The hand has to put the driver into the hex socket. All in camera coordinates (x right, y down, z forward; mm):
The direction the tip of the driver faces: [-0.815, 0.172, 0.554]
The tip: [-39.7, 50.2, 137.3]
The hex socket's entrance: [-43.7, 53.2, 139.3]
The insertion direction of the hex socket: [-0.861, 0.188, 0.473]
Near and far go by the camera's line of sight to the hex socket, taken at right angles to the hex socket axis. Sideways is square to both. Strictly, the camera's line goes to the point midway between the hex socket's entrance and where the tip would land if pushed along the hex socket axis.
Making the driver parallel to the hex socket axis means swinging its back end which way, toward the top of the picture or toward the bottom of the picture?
up

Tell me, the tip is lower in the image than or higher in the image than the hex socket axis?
higher

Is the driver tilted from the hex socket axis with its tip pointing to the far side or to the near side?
far side
